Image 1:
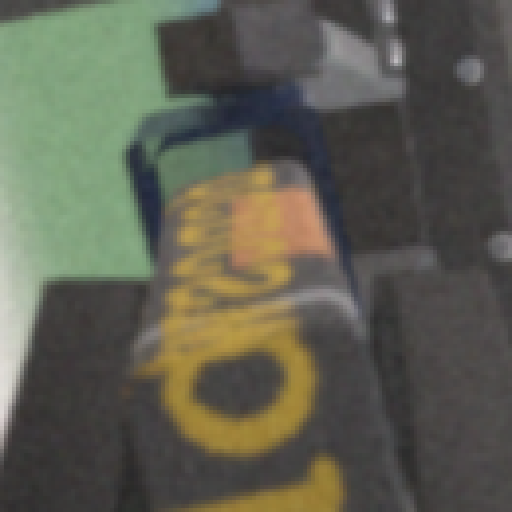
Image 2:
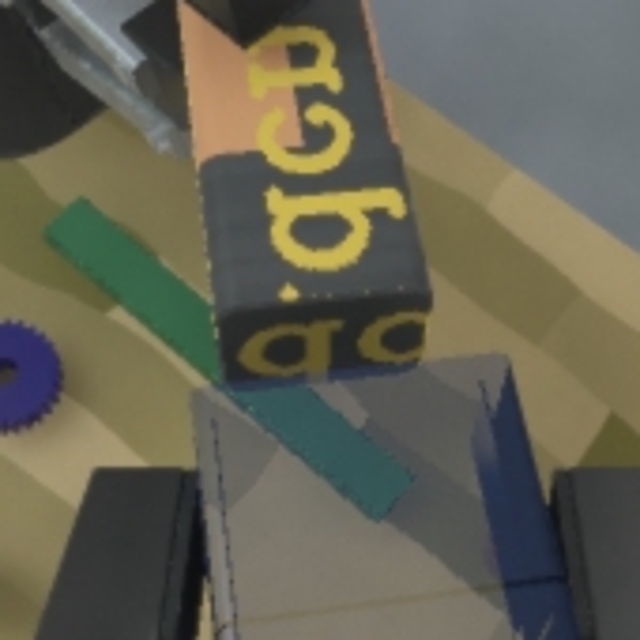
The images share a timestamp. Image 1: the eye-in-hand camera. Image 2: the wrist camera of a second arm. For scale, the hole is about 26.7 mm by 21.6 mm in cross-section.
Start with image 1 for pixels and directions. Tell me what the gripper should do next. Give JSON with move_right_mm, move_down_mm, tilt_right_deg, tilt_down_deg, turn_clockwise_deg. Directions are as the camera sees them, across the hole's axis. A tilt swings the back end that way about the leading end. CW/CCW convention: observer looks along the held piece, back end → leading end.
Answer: {"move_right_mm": -1.1, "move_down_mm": -0.7, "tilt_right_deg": 0, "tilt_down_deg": 0, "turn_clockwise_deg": 0}
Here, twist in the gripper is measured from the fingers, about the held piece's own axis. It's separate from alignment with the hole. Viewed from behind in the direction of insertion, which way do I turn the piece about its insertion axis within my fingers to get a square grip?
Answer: Clockwise
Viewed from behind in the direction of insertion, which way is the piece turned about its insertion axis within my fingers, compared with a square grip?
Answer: Anticlockwise
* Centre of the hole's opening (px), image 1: [244, 236]
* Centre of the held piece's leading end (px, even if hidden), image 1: [254, 259]
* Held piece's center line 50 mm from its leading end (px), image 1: [266, 392]
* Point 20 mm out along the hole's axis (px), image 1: [246, 273]
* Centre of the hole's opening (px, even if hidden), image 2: [348, 432]
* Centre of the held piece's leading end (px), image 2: [325, 344]
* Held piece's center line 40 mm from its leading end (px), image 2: [278, 63]
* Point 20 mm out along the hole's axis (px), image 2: [320, 271]
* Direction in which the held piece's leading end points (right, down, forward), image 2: [0.16, 0.83, -0.53]
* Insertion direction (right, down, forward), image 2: [0.16, 0.83, -0.54]
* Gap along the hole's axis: 10.1 mm
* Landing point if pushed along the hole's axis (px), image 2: [339, 429]
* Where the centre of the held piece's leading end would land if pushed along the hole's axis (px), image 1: [253, 241]
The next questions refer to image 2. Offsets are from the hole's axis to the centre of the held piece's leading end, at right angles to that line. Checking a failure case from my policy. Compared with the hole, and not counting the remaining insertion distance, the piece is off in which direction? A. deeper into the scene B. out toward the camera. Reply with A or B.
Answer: B
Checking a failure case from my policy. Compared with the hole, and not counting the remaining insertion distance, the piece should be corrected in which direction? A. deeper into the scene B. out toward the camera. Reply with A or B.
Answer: A
